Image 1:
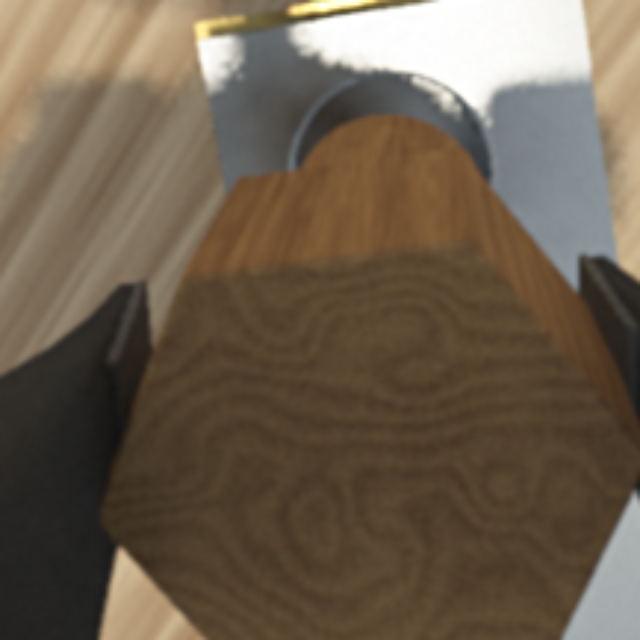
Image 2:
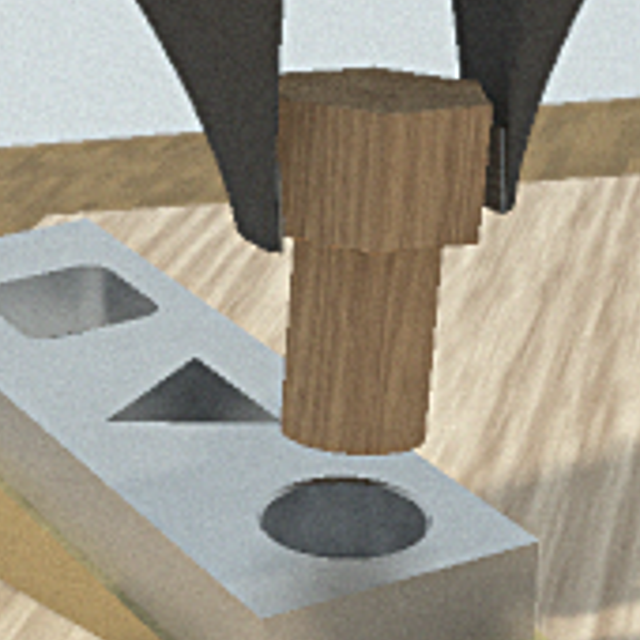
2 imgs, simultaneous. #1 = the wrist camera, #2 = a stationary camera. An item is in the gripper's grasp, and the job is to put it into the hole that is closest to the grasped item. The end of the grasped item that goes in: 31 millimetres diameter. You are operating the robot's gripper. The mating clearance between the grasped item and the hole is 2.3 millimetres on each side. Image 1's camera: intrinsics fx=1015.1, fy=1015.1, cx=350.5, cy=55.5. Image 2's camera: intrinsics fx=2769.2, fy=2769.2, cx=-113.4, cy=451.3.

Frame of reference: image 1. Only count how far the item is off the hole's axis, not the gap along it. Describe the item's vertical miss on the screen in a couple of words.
Too far down

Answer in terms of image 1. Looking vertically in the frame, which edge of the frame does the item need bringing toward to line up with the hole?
The top edge

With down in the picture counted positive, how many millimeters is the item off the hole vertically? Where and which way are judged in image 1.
2.0 mm

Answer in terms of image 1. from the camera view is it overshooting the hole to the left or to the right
to the left

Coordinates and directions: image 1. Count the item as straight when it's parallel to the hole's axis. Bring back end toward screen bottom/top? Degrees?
Toward screen top, 7°

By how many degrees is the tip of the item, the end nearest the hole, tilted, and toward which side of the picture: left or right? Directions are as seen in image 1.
6° to the right
